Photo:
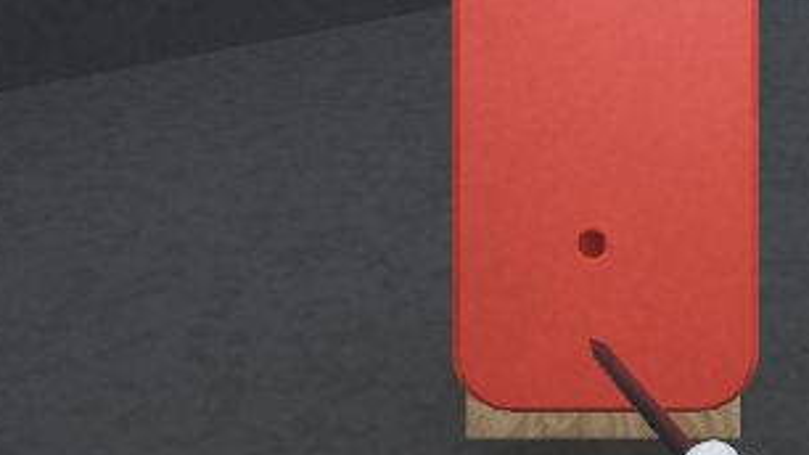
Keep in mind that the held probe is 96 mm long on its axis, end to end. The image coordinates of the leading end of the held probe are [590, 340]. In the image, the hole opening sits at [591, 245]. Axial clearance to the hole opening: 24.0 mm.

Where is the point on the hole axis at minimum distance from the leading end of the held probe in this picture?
[592, 304]
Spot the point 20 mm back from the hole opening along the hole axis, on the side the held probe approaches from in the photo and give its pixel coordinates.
[592, 293]
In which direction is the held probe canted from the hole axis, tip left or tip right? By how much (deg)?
Left, 20°
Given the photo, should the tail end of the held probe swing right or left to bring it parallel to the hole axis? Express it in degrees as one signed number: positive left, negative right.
+20
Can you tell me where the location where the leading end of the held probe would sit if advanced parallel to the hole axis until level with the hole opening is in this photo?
[590, 277]
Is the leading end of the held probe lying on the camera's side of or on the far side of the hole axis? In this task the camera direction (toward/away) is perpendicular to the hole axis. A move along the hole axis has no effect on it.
Far side
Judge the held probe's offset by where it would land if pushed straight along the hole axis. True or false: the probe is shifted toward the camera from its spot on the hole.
False
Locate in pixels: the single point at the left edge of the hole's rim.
[578, 246]
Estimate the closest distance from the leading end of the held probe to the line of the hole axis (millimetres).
5 mm
